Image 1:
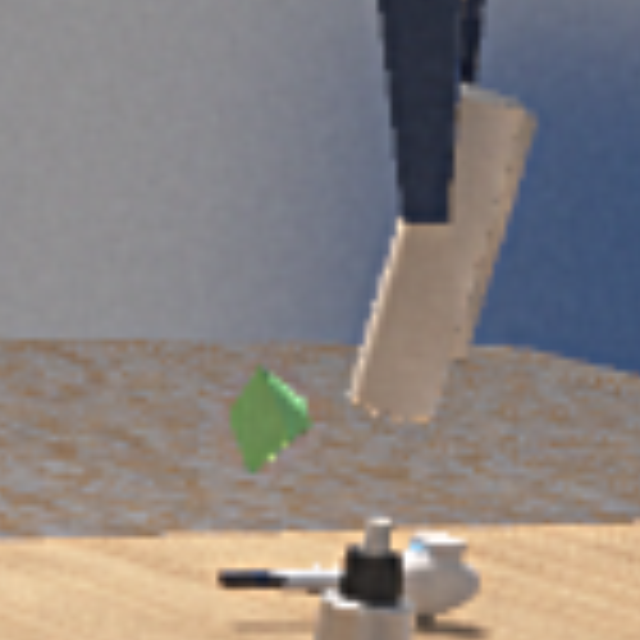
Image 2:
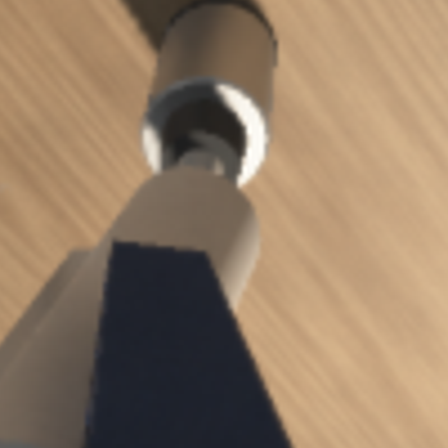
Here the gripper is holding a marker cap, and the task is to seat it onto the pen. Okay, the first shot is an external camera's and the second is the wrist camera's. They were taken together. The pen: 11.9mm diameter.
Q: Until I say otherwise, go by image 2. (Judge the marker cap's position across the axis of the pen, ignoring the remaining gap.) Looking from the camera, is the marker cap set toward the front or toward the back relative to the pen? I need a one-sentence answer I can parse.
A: It is set toward the front.

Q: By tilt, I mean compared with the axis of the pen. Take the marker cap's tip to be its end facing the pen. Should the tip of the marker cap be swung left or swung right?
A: It should be swung left.

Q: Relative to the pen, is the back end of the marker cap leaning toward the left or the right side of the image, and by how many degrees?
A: Toward the left side, 9 degrees

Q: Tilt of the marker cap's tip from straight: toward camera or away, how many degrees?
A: Away, 6°

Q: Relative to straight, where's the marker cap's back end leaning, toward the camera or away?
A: It's leaning toward the camera.

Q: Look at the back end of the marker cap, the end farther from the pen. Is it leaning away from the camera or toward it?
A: Toward it
